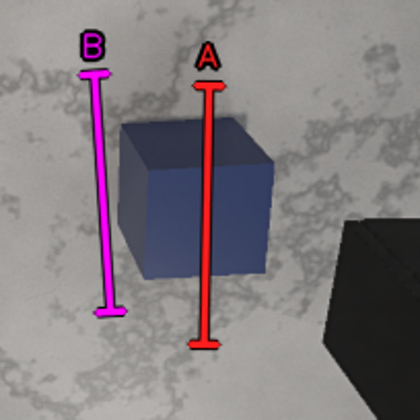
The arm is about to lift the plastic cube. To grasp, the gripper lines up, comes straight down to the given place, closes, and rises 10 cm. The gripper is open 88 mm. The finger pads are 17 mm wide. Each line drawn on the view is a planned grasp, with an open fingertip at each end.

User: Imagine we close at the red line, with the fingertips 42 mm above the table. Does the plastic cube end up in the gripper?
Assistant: No.
